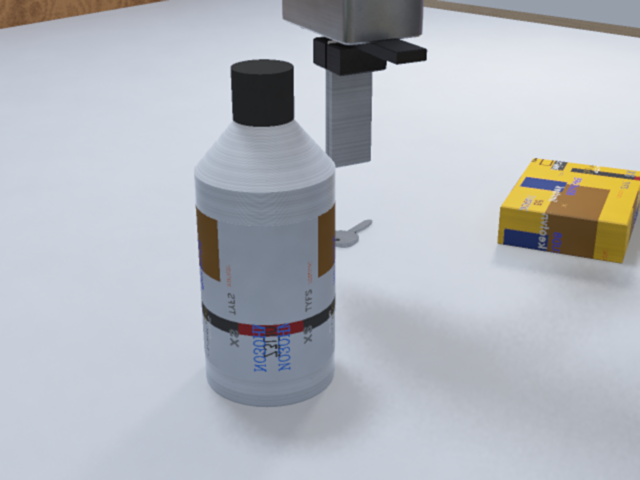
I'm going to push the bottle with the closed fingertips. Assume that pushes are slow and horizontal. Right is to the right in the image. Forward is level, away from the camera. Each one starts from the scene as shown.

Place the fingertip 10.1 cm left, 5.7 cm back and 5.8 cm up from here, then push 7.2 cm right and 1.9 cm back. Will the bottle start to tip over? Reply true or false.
true

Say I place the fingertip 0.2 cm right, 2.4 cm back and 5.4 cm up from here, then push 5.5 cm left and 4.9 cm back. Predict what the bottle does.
It starts to tip over.

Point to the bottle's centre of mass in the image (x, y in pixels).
(267, 256)

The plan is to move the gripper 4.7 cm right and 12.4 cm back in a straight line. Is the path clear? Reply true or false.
true

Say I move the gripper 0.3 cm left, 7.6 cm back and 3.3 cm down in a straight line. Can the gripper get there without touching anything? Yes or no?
No

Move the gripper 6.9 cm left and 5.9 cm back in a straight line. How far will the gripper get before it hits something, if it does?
About 4.2 cm

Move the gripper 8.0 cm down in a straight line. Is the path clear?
Yes.
